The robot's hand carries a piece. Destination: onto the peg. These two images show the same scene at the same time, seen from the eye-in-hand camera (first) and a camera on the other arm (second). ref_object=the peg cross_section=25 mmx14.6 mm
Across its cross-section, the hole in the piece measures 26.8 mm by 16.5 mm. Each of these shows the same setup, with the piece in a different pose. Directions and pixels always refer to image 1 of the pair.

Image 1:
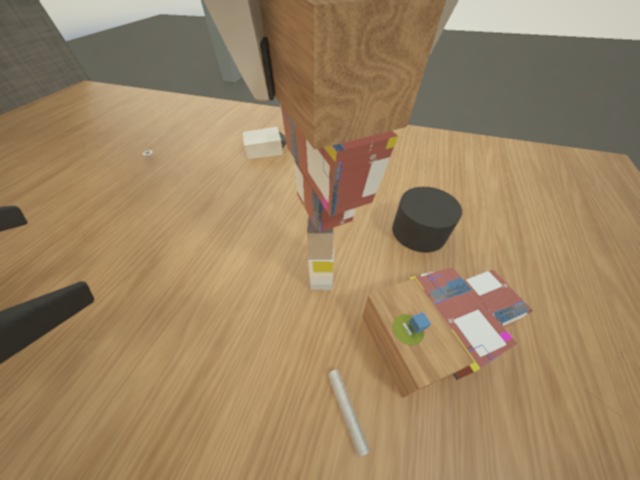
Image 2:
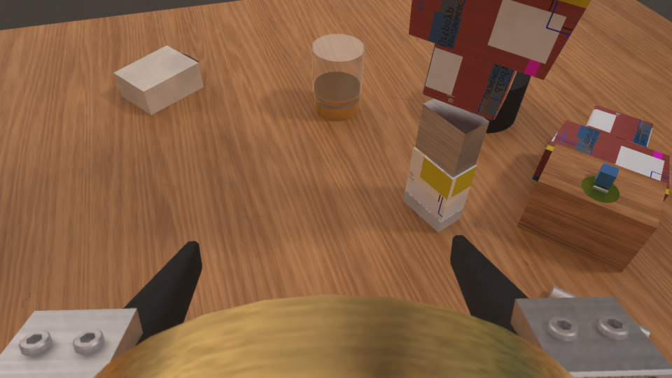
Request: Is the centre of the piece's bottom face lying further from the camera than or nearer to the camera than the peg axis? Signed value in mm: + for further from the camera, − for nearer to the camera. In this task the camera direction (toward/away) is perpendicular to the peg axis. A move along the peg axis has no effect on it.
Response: -0.7

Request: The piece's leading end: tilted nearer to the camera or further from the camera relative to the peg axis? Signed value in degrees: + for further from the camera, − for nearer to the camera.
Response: 2

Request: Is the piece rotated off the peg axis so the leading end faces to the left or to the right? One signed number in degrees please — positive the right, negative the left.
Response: -2

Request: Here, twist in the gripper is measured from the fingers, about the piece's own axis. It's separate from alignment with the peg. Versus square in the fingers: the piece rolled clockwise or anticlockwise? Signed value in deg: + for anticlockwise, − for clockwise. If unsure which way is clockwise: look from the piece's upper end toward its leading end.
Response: 25

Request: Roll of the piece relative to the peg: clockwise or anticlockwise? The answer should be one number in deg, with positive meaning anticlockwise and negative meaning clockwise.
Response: 25
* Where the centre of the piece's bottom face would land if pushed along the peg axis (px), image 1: (324, 218)
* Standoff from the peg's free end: 8.6 mm

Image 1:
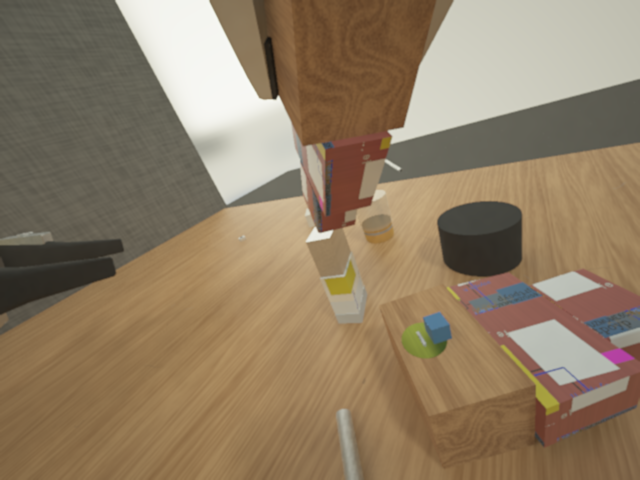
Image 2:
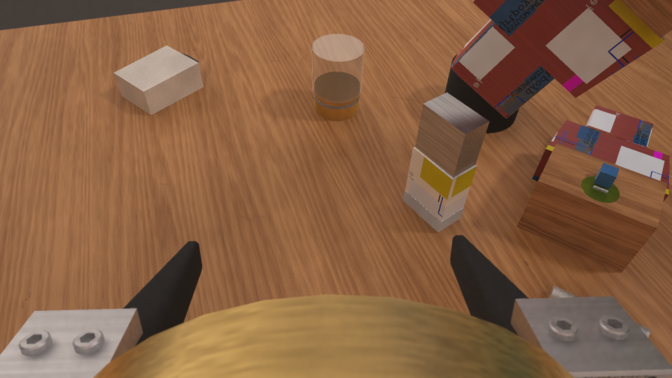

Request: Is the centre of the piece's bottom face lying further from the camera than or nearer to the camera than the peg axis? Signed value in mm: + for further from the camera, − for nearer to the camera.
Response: -6.1

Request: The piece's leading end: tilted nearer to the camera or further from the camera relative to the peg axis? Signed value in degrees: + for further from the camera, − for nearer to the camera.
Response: 29

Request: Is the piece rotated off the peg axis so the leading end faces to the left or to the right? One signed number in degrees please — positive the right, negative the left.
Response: -14

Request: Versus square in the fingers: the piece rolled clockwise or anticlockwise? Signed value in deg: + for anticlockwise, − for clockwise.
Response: 18

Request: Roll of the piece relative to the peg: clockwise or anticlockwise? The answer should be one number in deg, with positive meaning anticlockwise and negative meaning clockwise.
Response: 29
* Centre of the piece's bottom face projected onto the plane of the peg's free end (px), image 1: (335, 229)
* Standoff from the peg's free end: 12.6 mm

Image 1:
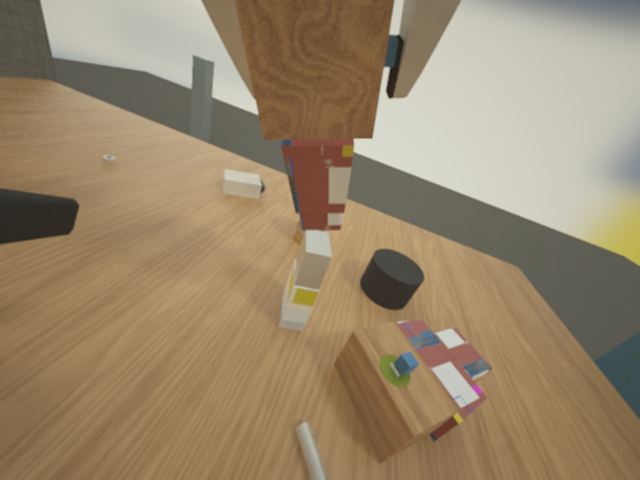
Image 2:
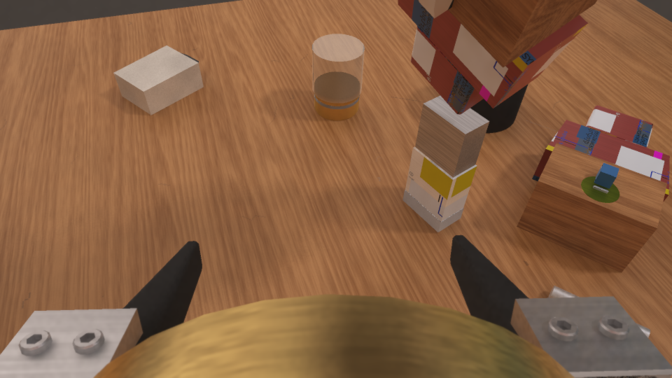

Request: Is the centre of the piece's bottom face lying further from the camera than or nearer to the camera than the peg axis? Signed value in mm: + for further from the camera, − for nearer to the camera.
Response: 1.9

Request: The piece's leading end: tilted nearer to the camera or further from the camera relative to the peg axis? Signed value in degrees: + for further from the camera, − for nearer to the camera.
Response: 23

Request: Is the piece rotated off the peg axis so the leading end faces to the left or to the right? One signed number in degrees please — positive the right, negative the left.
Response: 14

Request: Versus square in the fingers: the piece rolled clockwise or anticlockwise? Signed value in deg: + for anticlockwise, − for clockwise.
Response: 0

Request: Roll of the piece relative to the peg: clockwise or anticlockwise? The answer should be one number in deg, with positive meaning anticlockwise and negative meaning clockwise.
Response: -1
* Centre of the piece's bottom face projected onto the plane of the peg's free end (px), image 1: (311, 237)
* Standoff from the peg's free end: 19.1 mm

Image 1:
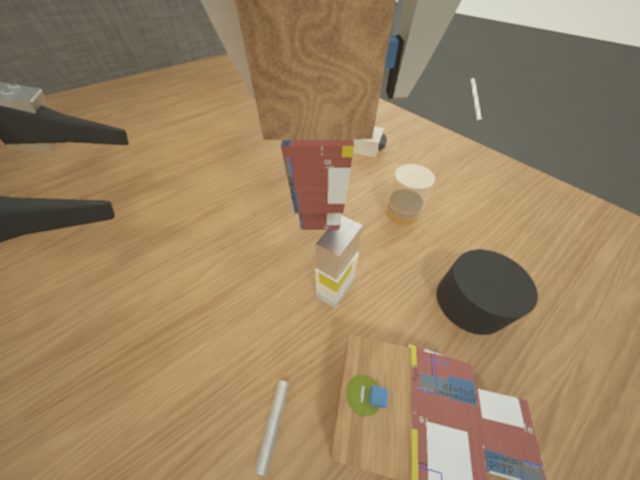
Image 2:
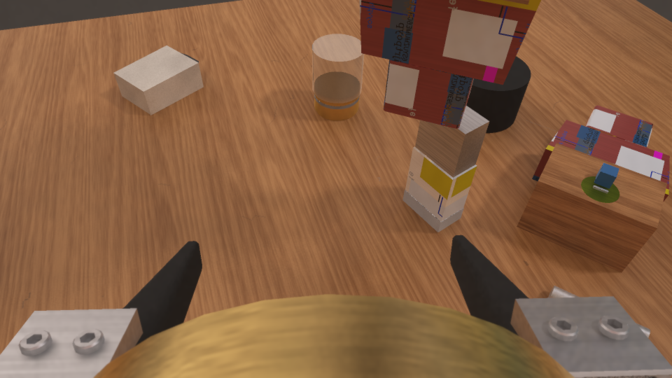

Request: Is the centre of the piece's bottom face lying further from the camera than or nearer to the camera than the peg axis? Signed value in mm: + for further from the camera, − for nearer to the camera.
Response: 11.6

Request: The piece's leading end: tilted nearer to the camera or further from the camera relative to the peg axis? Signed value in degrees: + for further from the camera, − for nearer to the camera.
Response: 0

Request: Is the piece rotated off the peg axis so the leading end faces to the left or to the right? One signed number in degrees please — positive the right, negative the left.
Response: 0

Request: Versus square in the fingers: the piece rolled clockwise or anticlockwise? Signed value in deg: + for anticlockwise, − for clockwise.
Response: 0

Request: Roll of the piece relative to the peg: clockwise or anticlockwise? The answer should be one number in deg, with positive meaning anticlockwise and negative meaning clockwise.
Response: 33
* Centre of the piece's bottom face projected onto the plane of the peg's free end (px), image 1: (320, 218)
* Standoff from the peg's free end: 7.3 mm
